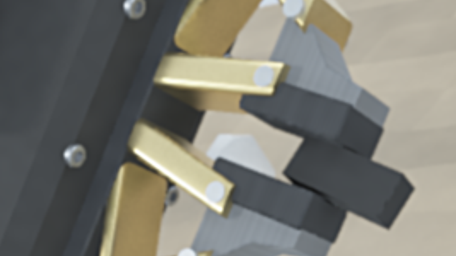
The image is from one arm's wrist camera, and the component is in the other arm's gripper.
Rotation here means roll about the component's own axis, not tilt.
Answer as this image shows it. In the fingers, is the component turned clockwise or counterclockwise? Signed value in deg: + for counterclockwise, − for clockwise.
-11.6
